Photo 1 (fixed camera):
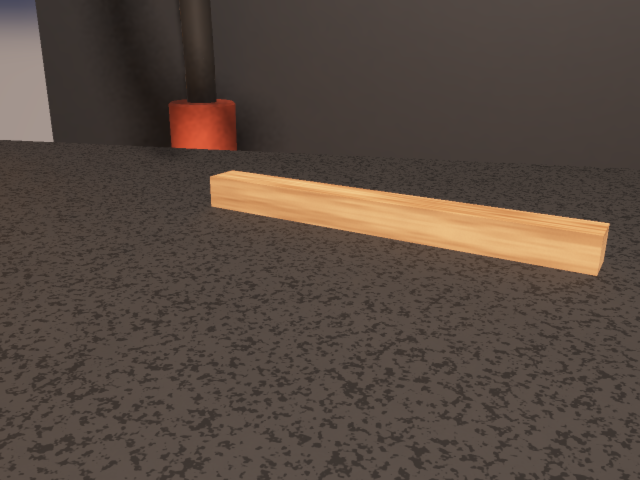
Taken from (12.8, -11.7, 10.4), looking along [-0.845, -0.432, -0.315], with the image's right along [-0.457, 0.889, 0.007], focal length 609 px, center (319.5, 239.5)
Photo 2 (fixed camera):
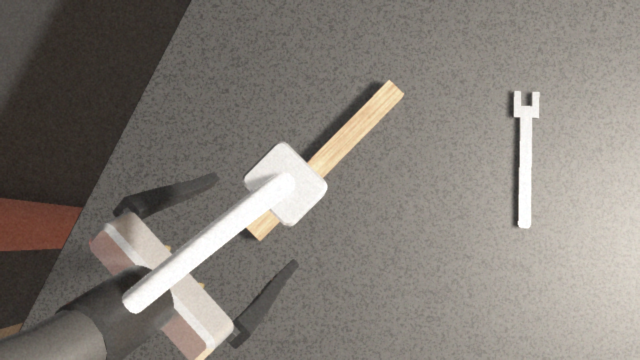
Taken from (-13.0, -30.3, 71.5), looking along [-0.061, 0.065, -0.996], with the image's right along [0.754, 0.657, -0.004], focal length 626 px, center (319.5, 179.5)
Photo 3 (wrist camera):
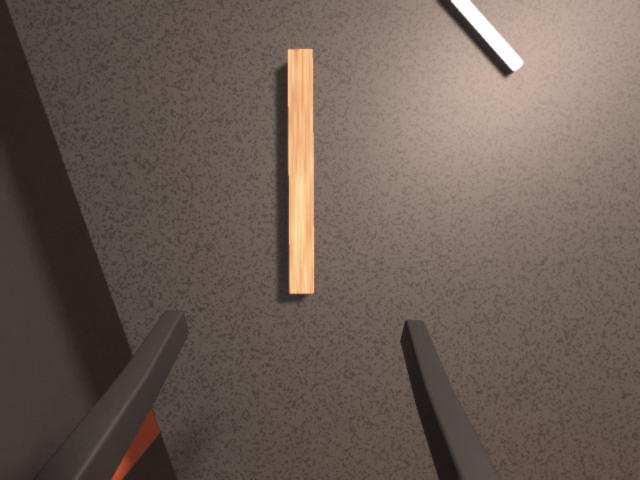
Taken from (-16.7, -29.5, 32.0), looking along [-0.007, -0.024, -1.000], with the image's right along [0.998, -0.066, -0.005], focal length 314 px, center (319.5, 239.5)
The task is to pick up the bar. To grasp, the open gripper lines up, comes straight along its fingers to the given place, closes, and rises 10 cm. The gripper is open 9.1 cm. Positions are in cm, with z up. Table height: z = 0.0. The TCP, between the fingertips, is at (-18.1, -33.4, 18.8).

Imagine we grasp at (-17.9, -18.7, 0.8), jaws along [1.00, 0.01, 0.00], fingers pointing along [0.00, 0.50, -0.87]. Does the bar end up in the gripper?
Yes.
